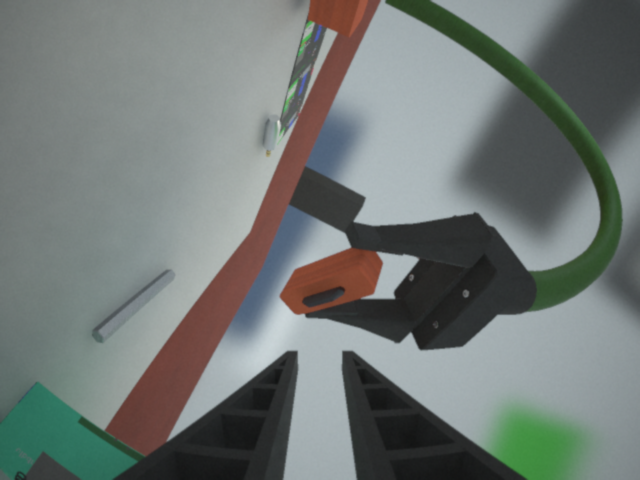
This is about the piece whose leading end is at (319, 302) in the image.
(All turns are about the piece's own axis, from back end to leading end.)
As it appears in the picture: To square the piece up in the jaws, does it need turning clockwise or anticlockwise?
anticlockwise
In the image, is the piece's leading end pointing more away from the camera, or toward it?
toward
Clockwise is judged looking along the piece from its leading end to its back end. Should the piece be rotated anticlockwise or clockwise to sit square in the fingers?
anticlockwise
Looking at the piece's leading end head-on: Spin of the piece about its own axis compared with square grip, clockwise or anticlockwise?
clockwise
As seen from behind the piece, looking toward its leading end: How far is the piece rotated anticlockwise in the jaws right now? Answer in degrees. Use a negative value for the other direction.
30
